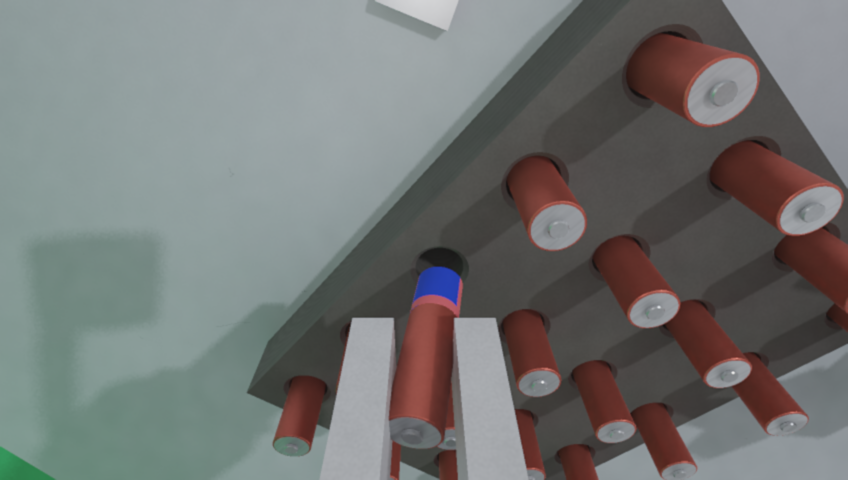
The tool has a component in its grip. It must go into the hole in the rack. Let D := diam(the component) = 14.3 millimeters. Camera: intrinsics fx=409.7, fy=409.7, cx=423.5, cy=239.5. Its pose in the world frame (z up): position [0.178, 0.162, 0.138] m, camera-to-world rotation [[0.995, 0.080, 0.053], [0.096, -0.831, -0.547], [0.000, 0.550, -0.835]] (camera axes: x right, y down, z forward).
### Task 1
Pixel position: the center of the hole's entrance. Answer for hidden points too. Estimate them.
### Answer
(439, 270)
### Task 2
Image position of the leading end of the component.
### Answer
(440, 283)
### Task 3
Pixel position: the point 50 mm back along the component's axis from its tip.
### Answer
(412, 433)
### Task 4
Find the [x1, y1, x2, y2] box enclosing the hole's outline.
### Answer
[415, 250, 463, 289]
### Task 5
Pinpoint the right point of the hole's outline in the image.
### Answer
(463, 269)
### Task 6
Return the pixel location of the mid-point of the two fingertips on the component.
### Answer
(424, 347)
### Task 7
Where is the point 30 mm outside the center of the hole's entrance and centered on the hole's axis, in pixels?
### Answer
(443, 337)
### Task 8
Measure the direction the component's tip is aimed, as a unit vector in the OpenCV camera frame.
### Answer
[0.16, -0.59, 0.79]
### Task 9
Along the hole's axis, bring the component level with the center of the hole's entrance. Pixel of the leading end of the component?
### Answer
(439, 269)
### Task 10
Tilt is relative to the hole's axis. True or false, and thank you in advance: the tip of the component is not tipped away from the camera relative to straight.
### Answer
True
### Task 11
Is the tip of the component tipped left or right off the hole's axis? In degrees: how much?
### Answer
right, 9°
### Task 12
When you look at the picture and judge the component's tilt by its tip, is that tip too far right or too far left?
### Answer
The tip is too far right.
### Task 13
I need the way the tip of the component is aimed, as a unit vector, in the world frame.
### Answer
[0.15, 0.08, -0.99]
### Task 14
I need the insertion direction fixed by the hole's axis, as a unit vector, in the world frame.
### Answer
[0.00, 0.00, -1.00]
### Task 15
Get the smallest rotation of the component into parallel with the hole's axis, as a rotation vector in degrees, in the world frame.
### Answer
[-4, 9, 0]
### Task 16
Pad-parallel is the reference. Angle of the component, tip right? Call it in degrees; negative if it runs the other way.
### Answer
9
